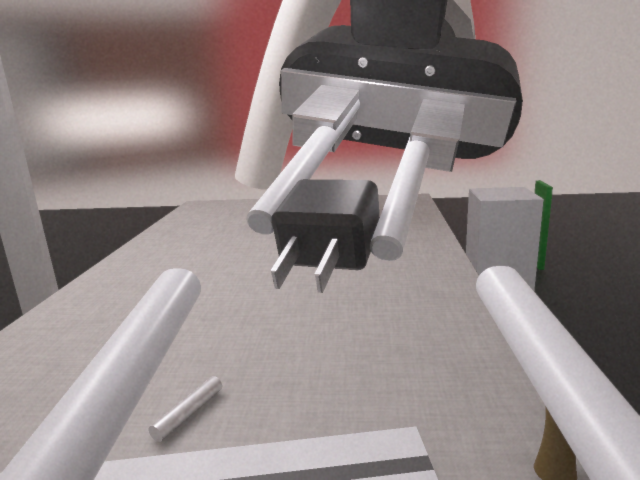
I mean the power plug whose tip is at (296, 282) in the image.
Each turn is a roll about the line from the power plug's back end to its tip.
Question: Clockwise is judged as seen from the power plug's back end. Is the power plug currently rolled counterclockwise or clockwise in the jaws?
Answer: clockwise
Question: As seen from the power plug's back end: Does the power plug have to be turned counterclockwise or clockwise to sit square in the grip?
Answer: counterclockwise
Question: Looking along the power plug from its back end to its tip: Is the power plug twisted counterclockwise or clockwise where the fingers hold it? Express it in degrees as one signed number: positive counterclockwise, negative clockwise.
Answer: -10
